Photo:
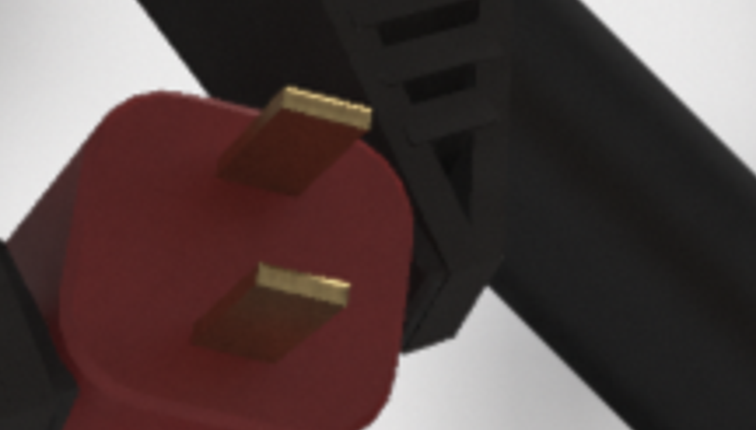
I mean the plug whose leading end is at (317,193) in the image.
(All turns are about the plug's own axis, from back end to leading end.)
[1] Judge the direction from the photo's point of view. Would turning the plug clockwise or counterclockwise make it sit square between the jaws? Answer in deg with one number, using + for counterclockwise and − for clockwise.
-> 31
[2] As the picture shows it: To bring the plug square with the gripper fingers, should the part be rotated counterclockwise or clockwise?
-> counterclockwise
